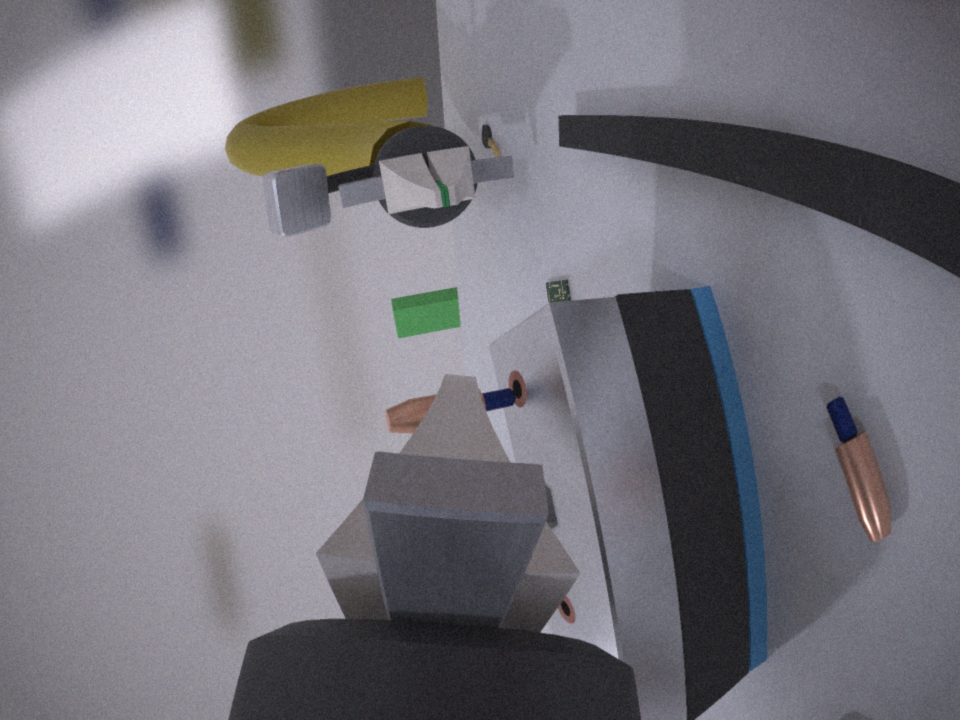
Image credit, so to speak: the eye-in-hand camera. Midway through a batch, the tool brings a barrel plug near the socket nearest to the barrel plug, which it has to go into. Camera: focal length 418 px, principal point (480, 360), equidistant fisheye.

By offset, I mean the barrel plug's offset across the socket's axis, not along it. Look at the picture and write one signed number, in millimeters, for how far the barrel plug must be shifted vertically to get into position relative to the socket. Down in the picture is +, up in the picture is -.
-1.9 mm
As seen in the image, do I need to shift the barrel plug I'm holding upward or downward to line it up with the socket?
upward
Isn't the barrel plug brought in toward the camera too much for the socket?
No
